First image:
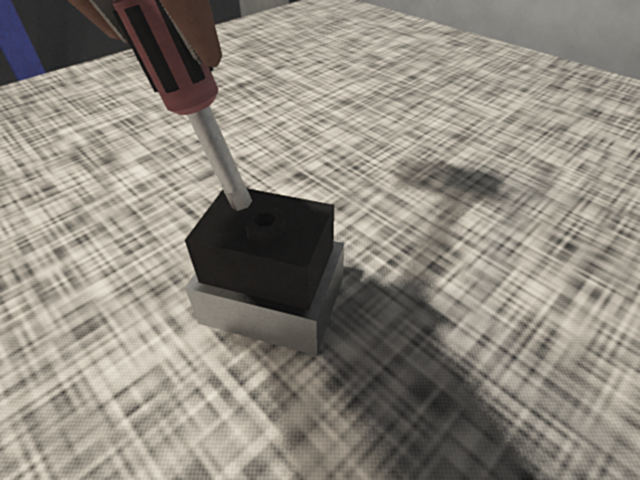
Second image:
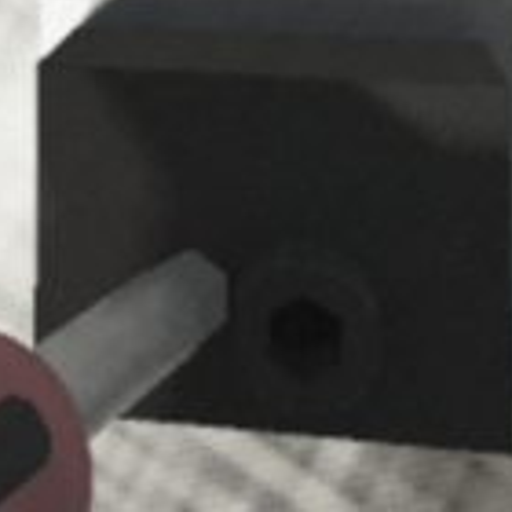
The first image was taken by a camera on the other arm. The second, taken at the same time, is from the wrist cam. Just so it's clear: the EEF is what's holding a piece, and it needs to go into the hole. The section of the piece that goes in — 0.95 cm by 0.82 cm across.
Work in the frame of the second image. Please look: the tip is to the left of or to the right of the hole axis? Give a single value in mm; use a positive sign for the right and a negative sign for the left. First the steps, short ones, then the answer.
Tip at [194, 290], hole at [304, 339]
Gap along the axis ≈ 1.2 mm
Pushed straight in, it lands at [195, 287]
Its miss has a component of 115.5 px to the left
Scale that way ≈ 8.86 px/mm
Offset = 115.5 / 8.86 = 13.0 mm
Answer: -13.0

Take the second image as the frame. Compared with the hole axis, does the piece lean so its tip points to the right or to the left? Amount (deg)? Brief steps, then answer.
Tip at [194, 290]
30 mm back along its center line: [84, 376]
If it were straight, that would be at [166, 396]
The difference has a component of 86.1 px to the left
At about 10.43 px/mm, that's 86.1 / 10.43 = 8.3 mm
Its back end leans asin(8.3 / 30) = 16° that way, so its tip points to the right
Answer: Right, 16°

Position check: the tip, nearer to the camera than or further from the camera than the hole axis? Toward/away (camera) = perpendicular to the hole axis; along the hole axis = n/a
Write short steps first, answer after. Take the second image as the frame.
The second image: tip at [194, 290], hole at [304, 339]
The first image: tip at [242, 205], hole at [264, 219]
Let g be the gap along the axis, d the offset away from the second image's camera, and s the offset to the right in the second image
s ≈ -13.0 mm
In the second image it looks -3.5 mm out along the axis: 0.34 g + 0.94 d + 0.1 s = -3.5
In the first image it looks 7.5 mm out along the axis: 0.75 g - 0.54 d - 0.39 s = 7.5
Solving: g = 1.2 mm, d = -2.8 mm
Answer: Nearer
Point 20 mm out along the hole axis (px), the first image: [259, 182]
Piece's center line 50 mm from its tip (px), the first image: [192, 98]
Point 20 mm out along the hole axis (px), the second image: [300, 412]
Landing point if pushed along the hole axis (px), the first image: [242, 207]

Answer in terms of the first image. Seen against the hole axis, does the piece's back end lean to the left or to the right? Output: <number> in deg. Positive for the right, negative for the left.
-13

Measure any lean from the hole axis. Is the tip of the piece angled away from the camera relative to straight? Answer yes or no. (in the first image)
no

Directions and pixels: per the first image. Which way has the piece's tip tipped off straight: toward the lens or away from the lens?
Toward the lens, by 9°.
